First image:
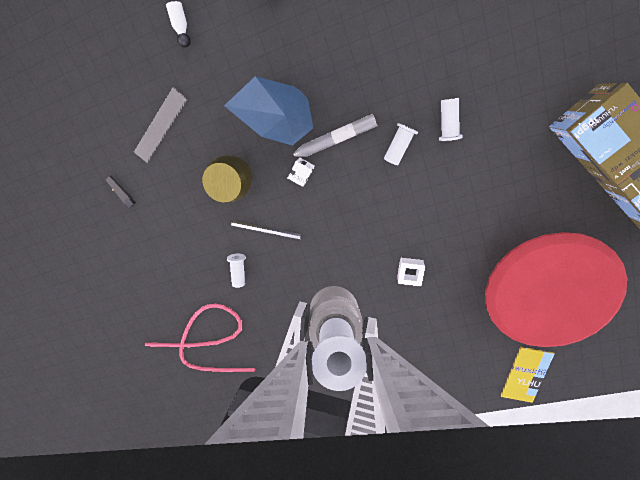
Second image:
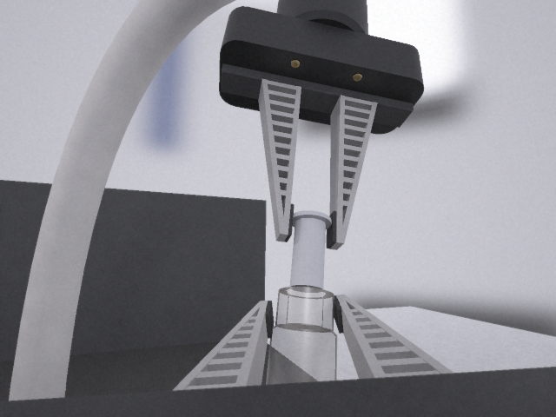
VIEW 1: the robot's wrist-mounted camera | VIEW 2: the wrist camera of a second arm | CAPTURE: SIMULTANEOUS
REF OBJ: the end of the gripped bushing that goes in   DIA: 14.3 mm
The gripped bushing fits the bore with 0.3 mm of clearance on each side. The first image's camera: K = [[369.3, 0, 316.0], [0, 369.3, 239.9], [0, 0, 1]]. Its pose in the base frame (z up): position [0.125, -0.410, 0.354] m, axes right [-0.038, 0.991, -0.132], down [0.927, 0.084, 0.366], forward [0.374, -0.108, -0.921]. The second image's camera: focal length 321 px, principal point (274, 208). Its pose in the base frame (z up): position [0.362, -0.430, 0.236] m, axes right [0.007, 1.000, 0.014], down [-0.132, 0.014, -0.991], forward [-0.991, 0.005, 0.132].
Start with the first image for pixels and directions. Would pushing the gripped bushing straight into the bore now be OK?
Yes. It's lined up and straight, so guide it straight in.
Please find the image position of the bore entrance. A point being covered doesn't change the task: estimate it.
(335, 333)
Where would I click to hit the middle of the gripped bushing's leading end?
(336, 334)
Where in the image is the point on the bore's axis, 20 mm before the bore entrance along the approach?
(337, 349)
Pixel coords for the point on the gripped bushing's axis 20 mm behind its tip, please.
(337, 350)
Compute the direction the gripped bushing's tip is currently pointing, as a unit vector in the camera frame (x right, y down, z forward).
[0.02, -0.06, 1.00]
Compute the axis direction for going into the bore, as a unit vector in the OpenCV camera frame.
[0.03, -0.06, 1.00]
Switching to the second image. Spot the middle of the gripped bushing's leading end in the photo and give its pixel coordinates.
(306, 289)
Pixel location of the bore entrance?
(306, 293)
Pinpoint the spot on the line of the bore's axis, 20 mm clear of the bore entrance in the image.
(308, 248)
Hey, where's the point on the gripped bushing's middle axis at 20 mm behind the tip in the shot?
(309, 244)
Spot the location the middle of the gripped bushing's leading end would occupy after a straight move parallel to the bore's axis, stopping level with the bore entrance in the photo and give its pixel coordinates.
(306, 293)
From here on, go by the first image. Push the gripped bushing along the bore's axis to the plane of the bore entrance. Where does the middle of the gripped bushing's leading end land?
(336, 332)
